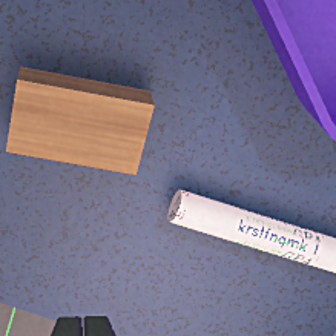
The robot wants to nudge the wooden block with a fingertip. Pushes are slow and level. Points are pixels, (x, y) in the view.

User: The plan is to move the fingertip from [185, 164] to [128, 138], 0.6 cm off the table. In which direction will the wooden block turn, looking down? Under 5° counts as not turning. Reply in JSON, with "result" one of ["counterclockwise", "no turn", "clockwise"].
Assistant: {"result": "no turn"}
